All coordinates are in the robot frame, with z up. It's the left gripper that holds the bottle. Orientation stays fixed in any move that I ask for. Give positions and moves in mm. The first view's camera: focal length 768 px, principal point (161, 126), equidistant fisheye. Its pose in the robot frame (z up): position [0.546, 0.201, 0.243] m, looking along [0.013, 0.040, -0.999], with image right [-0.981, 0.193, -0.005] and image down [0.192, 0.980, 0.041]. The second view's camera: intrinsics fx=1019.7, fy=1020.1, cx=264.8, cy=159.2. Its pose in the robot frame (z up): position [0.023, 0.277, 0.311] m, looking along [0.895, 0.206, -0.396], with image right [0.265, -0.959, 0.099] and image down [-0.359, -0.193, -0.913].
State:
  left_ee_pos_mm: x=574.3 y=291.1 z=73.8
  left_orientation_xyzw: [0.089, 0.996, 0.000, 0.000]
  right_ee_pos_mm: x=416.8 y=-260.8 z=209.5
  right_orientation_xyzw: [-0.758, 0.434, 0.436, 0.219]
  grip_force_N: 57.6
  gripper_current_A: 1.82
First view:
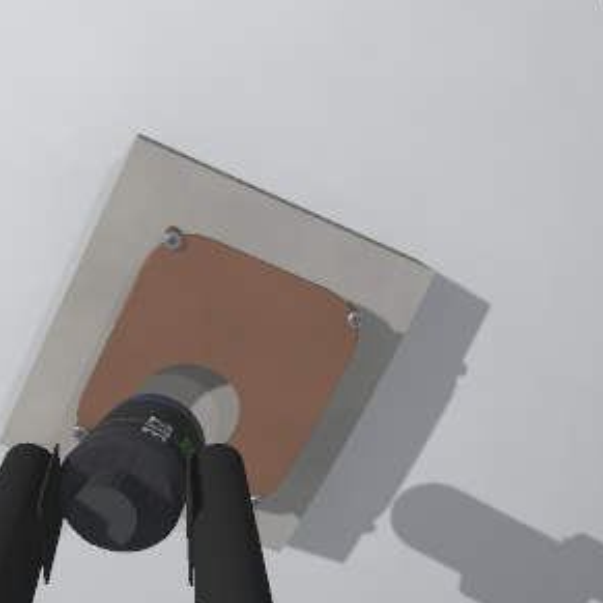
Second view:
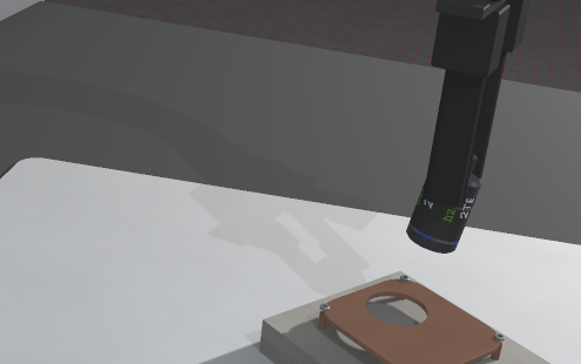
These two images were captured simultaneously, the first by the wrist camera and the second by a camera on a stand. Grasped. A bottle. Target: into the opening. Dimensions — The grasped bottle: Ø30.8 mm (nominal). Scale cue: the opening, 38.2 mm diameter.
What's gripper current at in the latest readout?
1.82 A
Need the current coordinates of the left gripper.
x=574.3 y=291.1 z=73.8
